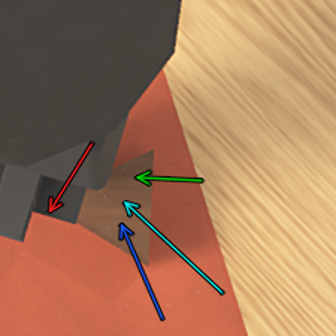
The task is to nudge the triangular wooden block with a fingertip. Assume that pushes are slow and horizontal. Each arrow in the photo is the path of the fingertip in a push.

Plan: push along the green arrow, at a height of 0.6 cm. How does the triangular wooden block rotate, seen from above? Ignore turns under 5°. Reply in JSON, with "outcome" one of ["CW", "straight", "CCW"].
{"outcome": "CCW"}
